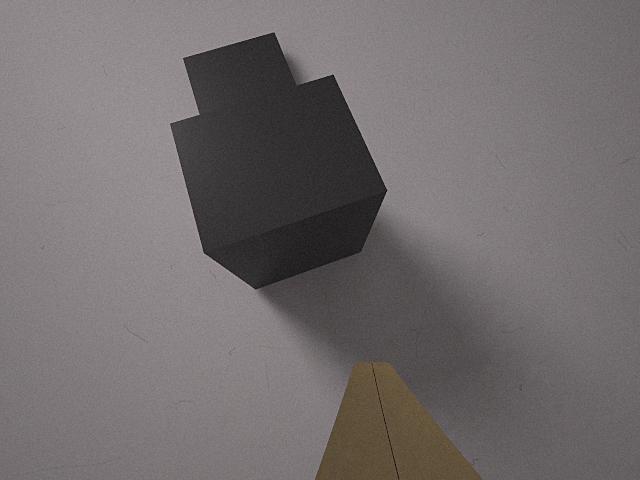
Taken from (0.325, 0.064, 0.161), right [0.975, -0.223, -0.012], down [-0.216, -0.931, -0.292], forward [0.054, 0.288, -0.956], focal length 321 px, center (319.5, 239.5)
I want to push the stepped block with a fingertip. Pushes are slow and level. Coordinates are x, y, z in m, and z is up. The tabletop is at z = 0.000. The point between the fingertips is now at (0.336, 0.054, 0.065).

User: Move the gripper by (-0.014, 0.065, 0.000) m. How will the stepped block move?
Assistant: It slides along with almost no turn.
